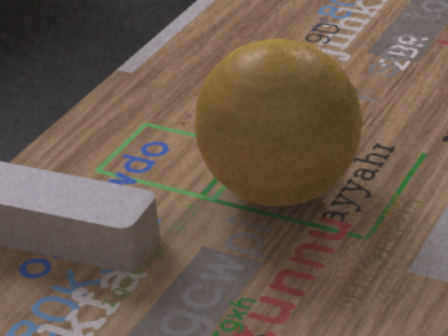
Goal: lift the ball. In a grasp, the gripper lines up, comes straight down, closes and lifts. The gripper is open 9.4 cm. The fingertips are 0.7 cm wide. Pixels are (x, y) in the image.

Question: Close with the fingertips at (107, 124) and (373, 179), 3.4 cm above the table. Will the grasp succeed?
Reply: No
